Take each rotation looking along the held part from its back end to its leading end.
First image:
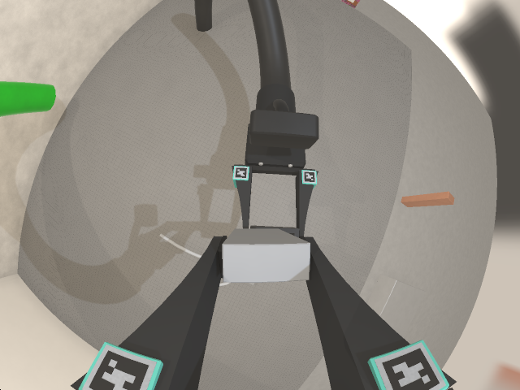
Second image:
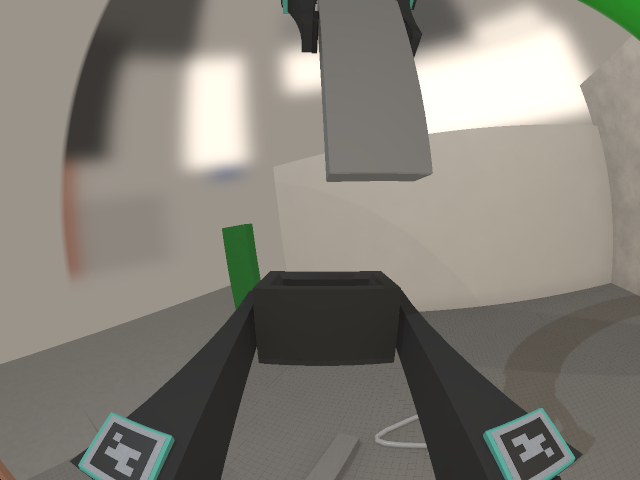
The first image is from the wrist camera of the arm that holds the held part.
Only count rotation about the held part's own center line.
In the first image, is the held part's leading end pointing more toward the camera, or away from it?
Away
